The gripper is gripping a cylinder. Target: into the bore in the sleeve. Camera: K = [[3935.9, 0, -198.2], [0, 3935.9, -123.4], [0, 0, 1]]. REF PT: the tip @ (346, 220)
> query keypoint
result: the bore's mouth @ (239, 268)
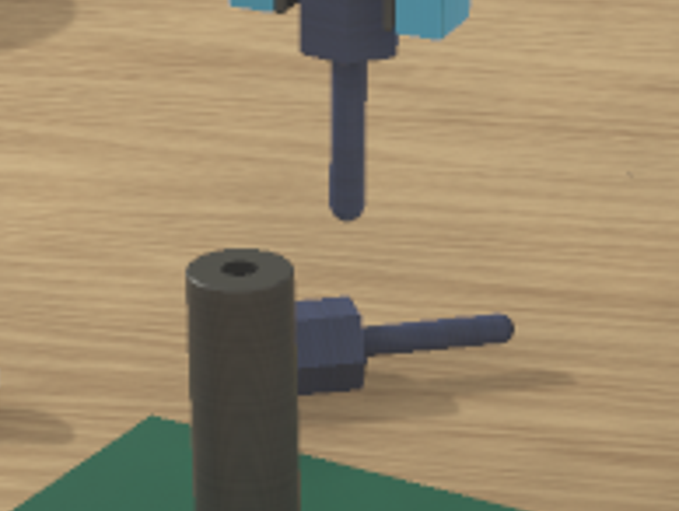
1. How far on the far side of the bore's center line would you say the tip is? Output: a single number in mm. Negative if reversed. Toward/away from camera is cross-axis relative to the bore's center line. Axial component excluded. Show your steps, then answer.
Tip at (346, 220), bore at (239, 268)
Gap along the axis ≈ 4.3 mm
Pushed straight in, it lands at (347, 242)
Its miss has a component of 24.0 px away from the camera
Scale that way ≈ 2.23 px/mm
Offset = 24.0 / 2.23 = 10.8 mm
So: 10.8
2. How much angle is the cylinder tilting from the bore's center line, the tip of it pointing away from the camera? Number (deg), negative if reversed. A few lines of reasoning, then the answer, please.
Tip at (346, 220)
30 mm back along its center line: (349, 61)
If it were straight, that would be at (343, 60)
The difference has a component of 0.5 px toward the camera
At about 1.98 px/mm, that's 0.5 / 1.98 = 0.3 mm
Its back end leans asin(0.3 / 30) = 1° that way, so its tip points away from the camera
So: 1
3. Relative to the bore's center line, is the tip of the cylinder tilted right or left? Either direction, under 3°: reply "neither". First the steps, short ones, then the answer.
Tip at (346, 220)
30 mm back along its center line: (349, 61)
If it were straight, that would be at (343, 60)
The difference has a component of 5.9 px right
At about 5.79 px/mm, that's 5.9 / 5.79 = 1.0 mm
Its back end leans asin(1.0 / 30) = 2° that way, so its tip points left
So: neither
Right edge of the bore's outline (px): (258, 268)
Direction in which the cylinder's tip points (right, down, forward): [0.03, 0.95, 0.31]
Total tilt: 2°
